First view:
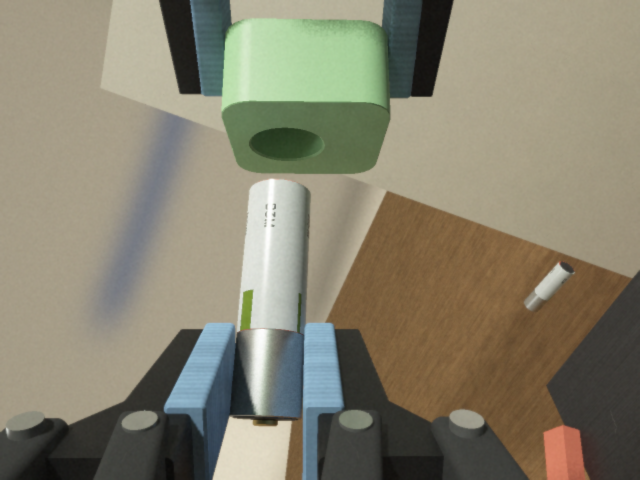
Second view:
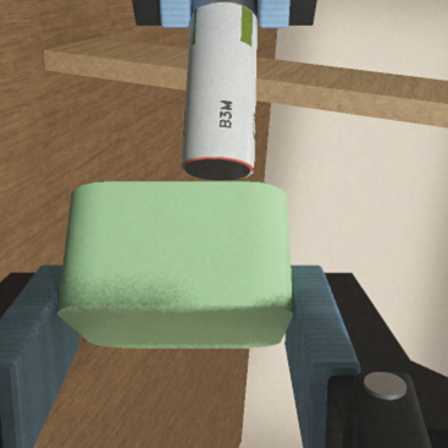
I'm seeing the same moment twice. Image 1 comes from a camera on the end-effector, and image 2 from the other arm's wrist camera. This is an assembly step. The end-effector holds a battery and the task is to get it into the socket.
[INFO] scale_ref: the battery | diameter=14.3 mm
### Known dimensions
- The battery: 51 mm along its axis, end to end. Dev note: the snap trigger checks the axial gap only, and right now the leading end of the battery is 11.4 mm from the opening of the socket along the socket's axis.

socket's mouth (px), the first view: (287, 145)
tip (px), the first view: (280, 192)
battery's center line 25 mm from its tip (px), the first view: (273, 296)
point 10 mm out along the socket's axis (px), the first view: (286, 185)
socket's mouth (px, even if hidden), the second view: (209, 224)
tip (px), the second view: (217, 170)
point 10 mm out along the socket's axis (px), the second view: (210, 175)
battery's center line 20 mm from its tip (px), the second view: (221, 78)
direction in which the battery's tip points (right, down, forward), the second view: [-0.03, 0.94, -0.33]
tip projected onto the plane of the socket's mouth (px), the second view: (217, 226)
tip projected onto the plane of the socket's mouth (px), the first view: (281, 147)
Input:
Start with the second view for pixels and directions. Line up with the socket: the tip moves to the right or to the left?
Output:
left
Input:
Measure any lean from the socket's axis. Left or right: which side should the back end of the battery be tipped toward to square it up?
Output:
Left
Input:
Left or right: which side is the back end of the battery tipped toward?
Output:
Right
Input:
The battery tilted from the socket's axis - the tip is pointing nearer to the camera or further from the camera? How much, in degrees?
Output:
6.6° further
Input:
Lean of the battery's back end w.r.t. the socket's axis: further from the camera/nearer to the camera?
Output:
nearer
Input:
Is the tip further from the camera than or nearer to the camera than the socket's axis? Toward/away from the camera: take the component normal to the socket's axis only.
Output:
further
